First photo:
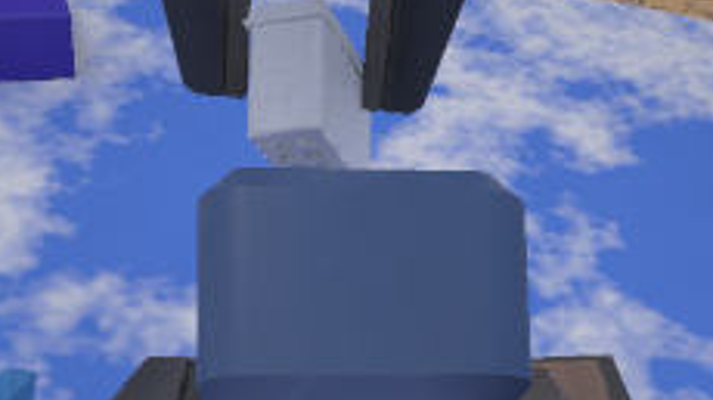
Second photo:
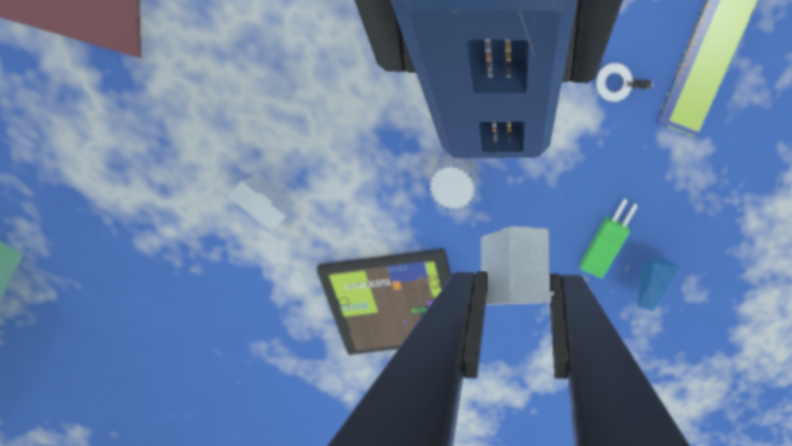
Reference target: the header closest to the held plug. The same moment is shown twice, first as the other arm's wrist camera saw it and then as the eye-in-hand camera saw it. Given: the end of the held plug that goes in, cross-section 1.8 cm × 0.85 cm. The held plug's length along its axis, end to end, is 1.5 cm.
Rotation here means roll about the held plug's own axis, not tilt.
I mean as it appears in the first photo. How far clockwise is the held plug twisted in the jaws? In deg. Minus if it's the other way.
-22
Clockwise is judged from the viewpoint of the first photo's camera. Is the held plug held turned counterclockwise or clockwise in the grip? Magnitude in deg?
Counterclockwise, 22°
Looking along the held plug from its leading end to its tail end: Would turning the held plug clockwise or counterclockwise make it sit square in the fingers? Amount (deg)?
Clockwise, 22°
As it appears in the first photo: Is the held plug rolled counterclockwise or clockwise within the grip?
Counterclockwise
